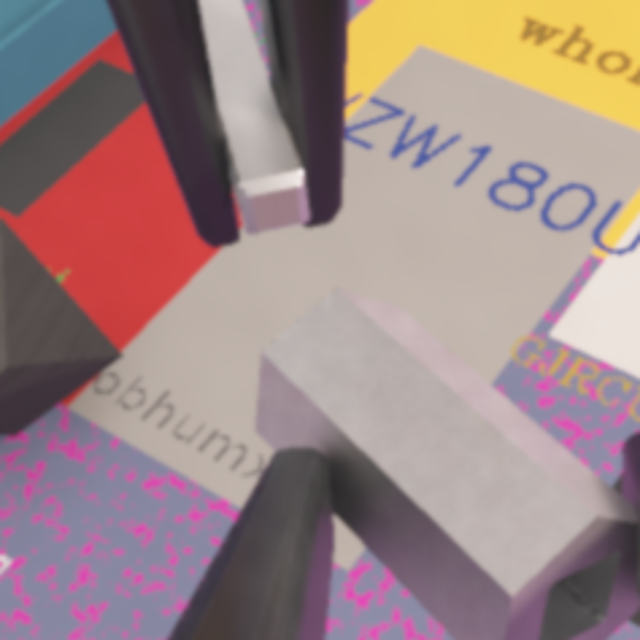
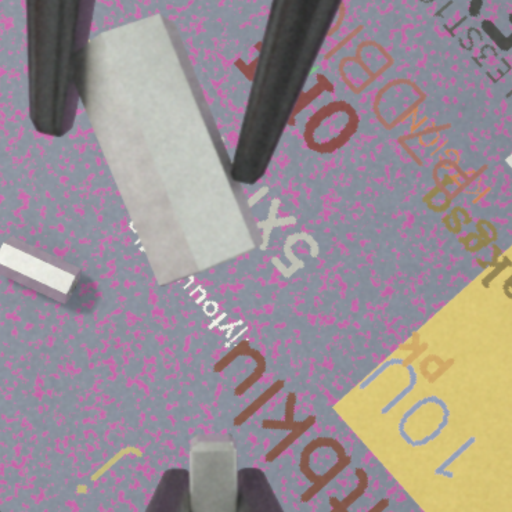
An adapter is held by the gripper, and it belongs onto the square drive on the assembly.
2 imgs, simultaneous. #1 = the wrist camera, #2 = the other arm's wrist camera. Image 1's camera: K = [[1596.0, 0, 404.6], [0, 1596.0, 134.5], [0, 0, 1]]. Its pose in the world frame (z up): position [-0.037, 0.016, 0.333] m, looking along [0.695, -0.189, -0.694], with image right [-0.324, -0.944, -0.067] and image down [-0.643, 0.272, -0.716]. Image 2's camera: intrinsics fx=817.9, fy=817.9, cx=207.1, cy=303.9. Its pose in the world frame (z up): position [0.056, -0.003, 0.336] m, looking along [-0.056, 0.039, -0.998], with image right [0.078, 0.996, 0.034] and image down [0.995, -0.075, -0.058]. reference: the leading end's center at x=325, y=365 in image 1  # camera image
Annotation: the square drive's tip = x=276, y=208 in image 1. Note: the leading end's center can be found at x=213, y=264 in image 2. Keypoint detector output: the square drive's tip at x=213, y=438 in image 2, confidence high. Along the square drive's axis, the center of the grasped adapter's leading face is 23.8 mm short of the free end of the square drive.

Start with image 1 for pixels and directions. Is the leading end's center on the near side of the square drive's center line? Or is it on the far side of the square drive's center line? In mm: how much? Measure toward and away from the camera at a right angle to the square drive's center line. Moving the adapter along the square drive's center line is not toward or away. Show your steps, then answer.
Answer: Image 1: leading end at x=325, y=365, square drive at x=276, y=208
Image 2: leading end at x=213, y=264, square drive at x=213, y=438
Let g be the gap along the axis, d the offset away from image 1's camera, and s the offset to the right in image 1
s ≈ -0.1 mm
In image 1 it looks 13.6 mm out along the axis: 0.62 g + 0.79 d = 13.6
In image 2 it looks 22.7 mm out along the axis: 0.97 g + 0.24 d - 0.03 s = 22.7
Solving: g = 23.8 mm, d = -1.4 mm
=> 1.4 mm to the near side

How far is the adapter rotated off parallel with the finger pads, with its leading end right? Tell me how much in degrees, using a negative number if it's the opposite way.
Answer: -36

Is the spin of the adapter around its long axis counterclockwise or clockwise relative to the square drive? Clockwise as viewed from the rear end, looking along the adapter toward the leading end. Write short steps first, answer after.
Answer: Across its leading end, its midline runs from x=255, y=389 to x=391, y=343
Matched to the square drive, that would run from x=256, y=404 to x=392, y=329
So it's rolled about 13° clockwise
=> Clockwise
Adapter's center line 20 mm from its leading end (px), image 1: x=476, y=507
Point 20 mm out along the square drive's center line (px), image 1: x=320, y=347
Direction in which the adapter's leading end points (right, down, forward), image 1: [-0.59, -0.43, 0.68]
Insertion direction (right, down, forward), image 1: [-0.25, -0.55, 0.79]
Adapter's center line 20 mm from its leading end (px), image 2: x=154, y=123
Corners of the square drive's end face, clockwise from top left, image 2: x=194, y=433, x=231, y=433, x=232, y=442, x=193, y=443
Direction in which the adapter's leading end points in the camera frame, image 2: [0.38, 0.92, 0.08]
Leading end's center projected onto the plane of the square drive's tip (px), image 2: x=215, y=440
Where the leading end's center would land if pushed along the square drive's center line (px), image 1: x=272, y=198
